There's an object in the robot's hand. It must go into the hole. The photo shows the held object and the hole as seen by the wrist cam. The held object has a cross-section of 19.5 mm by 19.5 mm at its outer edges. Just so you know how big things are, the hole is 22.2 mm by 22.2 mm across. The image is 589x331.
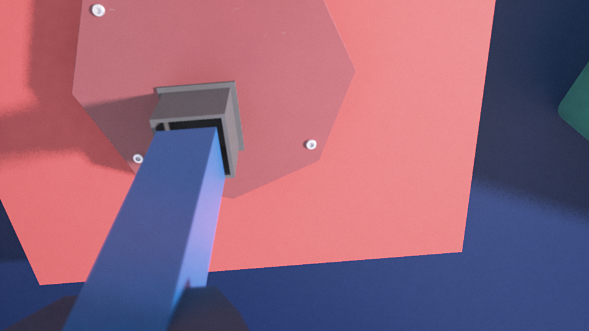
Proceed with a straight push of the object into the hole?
Yes. It's lined up and straight, so slide it straight in.
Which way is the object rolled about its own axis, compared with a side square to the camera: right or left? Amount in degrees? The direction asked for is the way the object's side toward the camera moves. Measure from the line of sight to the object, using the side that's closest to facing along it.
25° left
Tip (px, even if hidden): (192, 153)
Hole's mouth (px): (193, 149)
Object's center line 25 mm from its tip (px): (179, 195)
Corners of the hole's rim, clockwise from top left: (154, 123), (221, 117), (230, 174), (167, 179)
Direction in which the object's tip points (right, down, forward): [-0.03, -0.51, 0.86]
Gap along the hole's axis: 3.4 mm
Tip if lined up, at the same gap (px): (192, 154)
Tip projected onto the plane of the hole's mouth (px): (193, 148)
